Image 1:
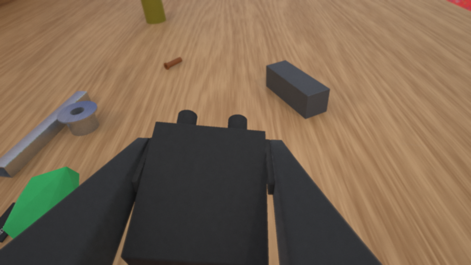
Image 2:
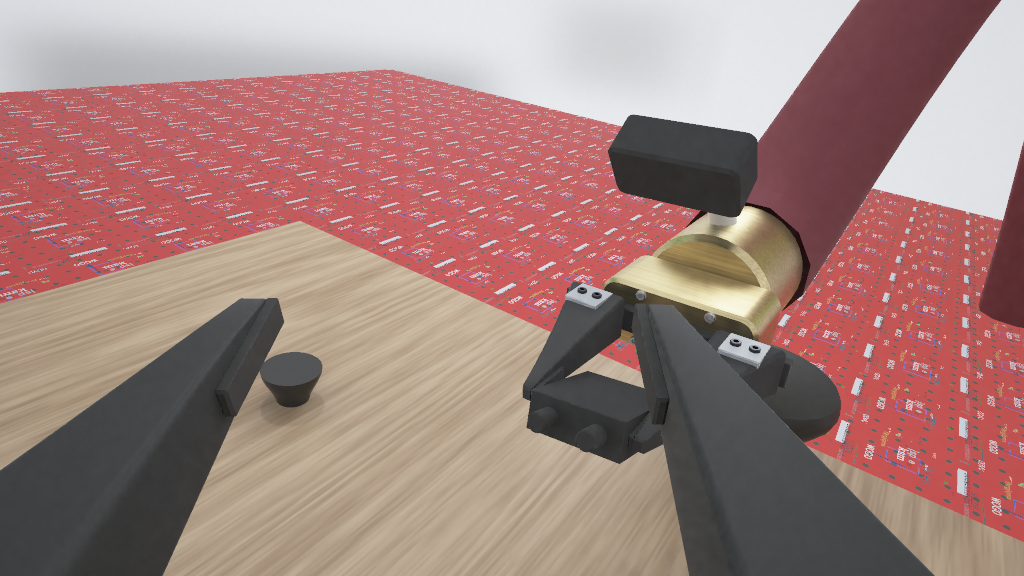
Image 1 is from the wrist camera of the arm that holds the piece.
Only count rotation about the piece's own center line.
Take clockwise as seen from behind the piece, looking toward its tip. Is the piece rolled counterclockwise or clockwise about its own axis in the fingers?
Clockwise

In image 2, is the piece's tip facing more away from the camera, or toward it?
Toward

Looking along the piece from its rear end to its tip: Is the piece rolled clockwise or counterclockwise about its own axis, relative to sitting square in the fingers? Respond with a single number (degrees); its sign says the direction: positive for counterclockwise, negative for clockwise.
-6

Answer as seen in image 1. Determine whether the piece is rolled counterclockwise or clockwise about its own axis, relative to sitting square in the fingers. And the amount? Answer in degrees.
Clockwise, 6°
